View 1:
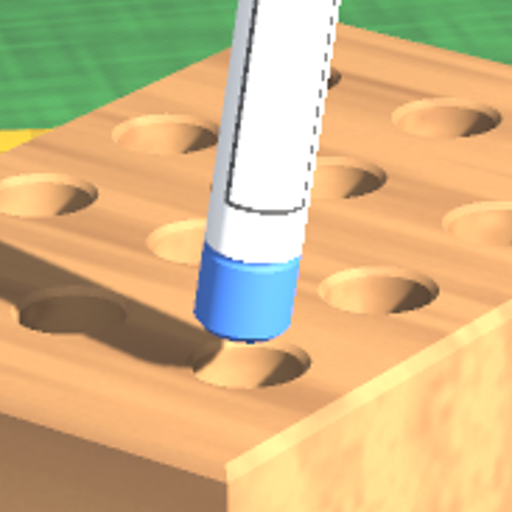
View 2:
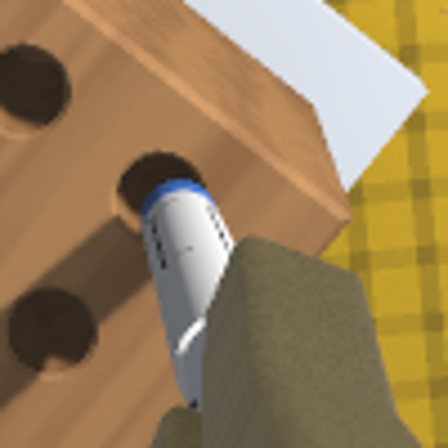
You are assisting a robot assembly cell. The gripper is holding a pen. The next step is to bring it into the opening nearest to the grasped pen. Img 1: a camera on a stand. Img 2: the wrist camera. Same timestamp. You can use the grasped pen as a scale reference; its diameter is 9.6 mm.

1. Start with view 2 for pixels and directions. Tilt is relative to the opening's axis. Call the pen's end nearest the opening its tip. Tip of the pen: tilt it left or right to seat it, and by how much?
Right by 3°

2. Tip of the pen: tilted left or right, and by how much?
Left by 3°

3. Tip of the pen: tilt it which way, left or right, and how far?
3° to the right

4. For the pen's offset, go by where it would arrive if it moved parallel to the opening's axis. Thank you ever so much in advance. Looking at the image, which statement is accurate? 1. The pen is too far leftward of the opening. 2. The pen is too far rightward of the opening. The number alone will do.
2

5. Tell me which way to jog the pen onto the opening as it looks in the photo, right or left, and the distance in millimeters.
Left, 2 millimeters

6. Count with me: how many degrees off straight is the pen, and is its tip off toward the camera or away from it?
8 degrees, away from the camera.

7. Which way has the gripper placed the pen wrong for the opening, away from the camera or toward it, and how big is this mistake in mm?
Away from the camera, 1 mm.

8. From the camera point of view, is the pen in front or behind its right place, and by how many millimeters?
Behind, 1 mm

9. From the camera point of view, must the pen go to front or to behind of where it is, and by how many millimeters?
To front, 1 mm
